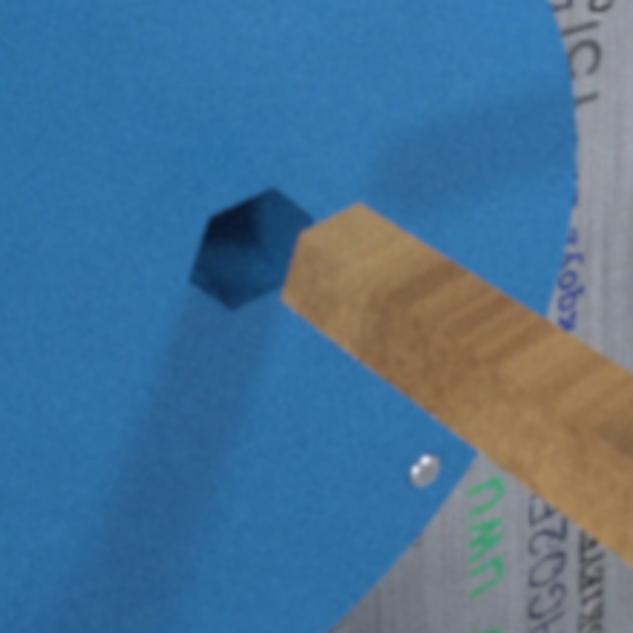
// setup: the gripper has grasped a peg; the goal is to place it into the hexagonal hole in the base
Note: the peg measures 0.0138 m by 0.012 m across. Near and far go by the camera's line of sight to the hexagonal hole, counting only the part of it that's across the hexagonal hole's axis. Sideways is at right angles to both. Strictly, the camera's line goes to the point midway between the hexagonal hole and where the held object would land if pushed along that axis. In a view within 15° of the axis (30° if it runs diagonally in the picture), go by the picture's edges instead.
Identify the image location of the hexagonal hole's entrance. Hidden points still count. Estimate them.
(253, 249)

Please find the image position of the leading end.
(339, 267)

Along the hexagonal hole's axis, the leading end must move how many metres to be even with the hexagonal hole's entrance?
0.0154 m

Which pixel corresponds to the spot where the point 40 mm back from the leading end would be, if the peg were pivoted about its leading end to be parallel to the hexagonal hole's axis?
(552, 490)

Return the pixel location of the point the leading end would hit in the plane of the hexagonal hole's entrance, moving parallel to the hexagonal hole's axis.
(276, 201)

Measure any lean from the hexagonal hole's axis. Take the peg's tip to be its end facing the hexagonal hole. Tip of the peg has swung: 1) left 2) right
1

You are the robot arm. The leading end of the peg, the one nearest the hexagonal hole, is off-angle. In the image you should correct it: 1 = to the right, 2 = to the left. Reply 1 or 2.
1

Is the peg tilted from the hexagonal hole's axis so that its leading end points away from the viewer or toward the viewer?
Away

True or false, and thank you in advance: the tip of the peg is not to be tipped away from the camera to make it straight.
True

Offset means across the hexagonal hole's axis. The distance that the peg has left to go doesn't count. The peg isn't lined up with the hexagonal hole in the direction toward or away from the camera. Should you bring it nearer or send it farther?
Farther

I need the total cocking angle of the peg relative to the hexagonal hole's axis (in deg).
7°
